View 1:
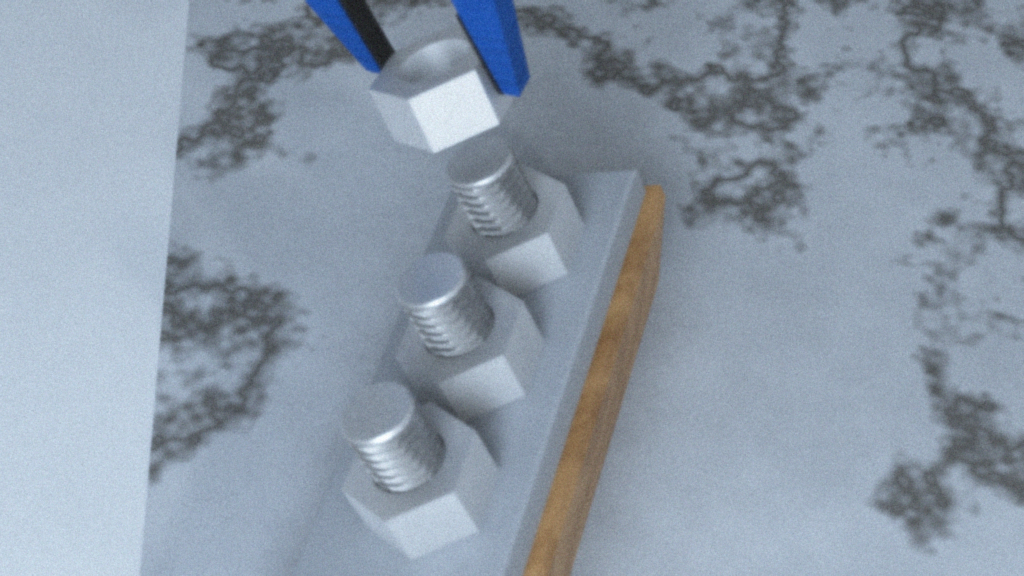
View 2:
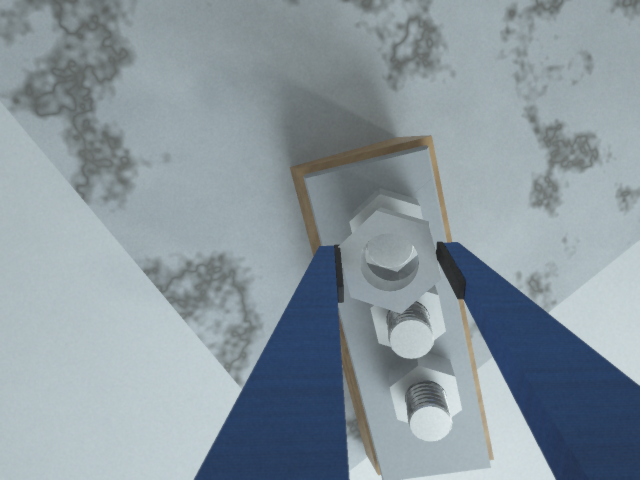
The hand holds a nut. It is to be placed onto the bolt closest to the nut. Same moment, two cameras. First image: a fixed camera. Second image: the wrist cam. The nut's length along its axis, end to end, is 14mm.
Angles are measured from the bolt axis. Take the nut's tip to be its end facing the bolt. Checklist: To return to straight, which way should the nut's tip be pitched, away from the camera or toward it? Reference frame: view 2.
The tip should be pitched 9° toward the camera.

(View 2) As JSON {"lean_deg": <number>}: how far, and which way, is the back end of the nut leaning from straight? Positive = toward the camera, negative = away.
{"lean_deg": 9}

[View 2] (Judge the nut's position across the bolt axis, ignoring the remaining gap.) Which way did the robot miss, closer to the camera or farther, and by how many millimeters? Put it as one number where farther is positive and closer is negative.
-1.1 mm

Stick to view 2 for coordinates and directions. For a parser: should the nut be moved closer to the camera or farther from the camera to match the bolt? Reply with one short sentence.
It should be moved farther from the camera.

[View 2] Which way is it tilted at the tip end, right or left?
right

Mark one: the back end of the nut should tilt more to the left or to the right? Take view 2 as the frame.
right

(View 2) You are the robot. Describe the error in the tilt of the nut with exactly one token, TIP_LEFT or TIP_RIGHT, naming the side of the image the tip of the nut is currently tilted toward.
TIP_RIGHT
